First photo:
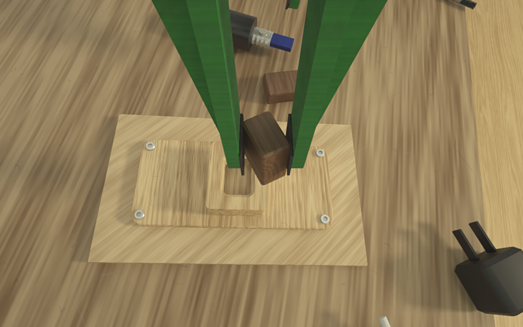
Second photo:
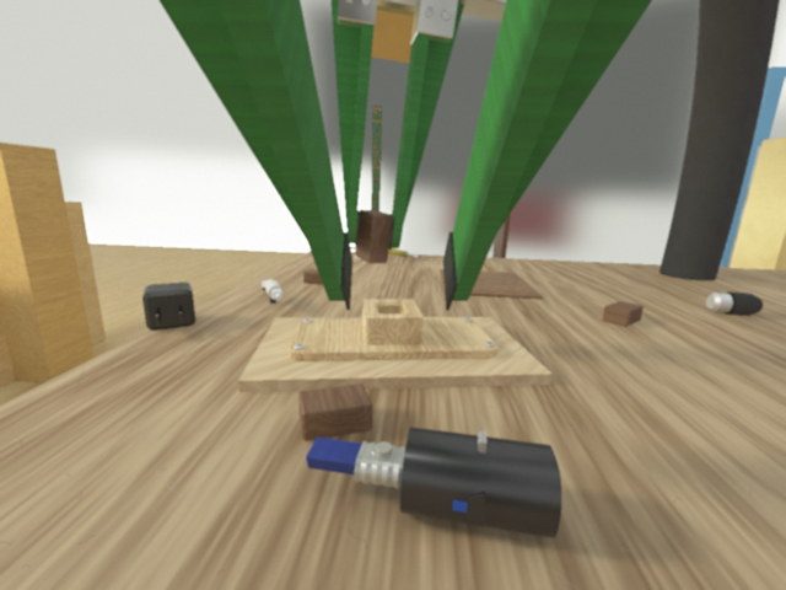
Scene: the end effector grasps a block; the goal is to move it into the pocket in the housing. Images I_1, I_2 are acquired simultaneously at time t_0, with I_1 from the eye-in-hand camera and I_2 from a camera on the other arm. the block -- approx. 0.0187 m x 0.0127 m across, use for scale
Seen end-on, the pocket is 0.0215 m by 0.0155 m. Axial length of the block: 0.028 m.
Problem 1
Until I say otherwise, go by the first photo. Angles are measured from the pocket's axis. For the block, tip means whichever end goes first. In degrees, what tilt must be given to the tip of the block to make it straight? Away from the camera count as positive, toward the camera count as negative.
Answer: +4°
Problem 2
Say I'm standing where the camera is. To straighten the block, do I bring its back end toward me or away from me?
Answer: Toward
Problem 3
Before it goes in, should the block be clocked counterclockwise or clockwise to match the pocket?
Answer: clockwise
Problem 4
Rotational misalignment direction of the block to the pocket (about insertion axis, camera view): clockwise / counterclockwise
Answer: counterclockwise
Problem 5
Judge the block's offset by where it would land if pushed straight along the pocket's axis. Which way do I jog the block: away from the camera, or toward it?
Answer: away
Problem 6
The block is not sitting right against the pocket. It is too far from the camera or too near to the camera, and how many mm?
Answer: Too near to the camera, by 3 mm.
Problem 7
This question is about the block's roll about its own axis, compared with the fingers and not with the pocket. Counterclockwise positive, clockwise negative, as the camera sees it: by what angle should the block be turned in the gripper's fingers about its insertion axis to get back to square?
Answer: -27°
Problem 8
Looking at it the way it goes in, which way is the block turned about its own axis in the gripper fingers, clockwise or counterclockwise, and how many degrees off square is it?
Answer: 27° counterclockwise
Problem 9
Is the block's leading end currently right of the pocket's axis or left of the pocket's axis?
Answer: right
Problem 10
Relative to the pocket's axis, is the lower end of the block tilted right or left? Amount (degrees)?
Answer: 5° right
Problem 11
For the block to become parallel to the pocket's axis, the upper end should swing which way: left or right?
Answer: right
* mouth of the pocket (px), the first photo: (237, 175)
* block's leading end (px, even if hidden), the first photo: (265, 164)
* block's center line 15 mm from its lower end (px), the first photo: (265, 148)
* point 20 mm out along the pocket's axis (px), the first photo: (238, 161)
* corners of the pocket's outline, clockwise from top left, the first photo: (224, 156), (252, 157), (251, 194), (222, 193)
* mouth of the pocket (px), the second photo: (391, 307)
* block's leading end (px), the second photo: (370, 259)
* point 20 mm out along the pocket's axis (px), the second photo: (392, 274)
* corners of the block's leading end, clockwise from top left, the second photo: (356, 256), (371, 255), (386, 263), (369, 264)
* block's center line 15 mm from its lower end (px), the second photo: (373, 234)
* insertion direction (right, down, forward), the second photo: [-0.03, 0.97, 0.26]
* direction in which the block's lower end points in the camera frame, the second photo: [-0.12, 0.94, 0.32]
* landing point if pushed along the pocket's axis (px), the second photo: (370, 305)
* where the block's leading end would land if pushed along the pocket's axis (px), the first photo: (260, 183)
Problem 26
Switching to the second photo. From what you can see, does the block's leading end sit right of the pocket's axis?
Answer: no
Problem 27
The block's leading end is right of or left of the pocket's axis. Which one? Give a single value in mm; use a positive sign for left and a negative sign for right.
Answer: 13
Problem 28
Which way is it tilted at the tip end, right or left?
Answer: left
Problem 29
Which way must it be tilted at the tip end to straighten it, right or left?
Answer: right
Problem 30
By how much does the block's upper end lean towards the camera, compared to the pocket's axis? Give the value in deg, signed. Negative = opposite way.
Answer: 4
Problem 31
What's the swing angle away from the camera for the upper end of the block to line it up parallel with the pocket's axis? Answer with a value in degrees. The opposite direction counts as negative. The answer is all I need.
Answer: 4
